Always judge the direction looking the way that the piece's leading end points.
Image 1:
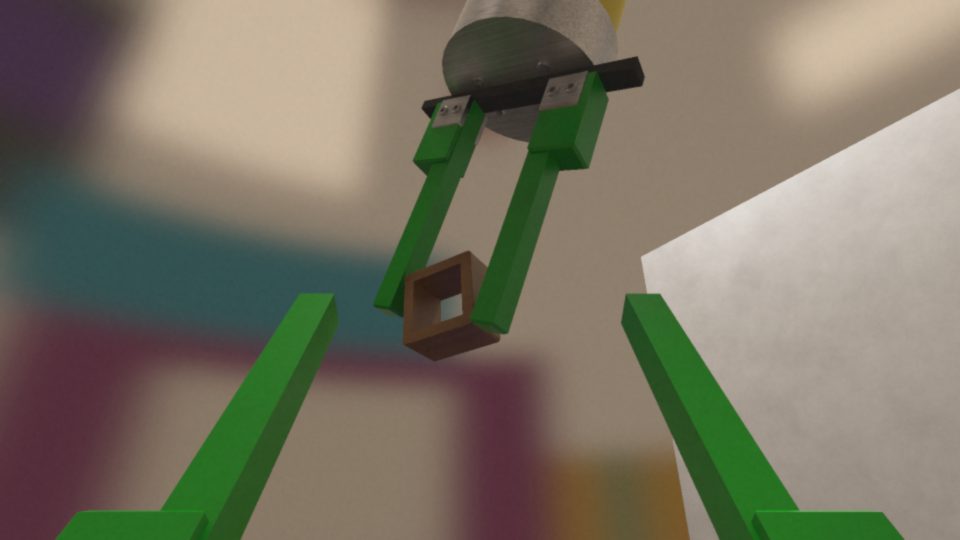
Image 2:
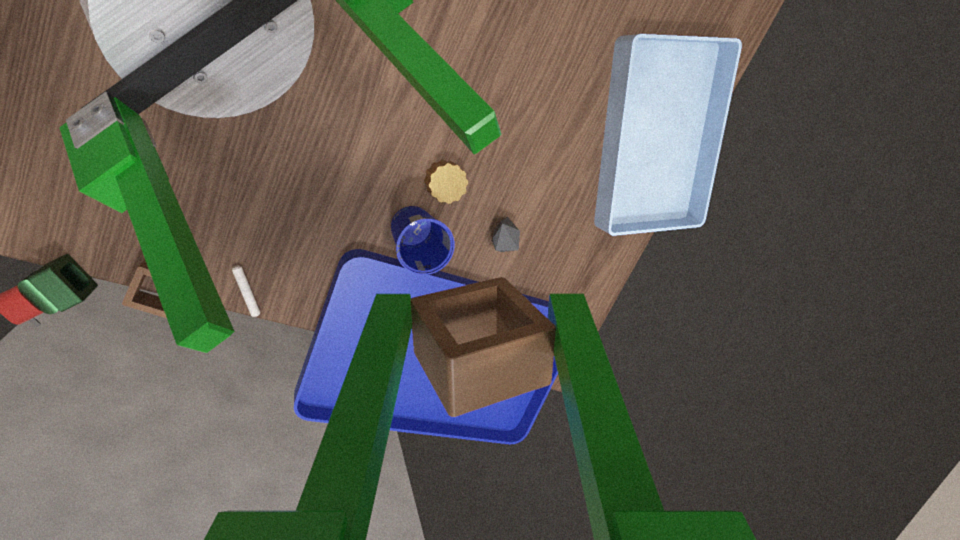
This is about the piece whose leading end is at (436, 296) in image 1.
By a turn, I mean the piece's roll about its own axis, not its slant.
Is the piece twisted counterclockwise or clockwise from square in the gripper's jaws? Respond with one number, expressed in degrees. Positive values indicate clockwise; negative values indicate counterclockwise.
25
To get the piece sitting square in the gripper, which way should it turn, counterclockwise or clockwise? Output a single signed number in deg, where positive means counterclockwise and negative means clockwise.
25
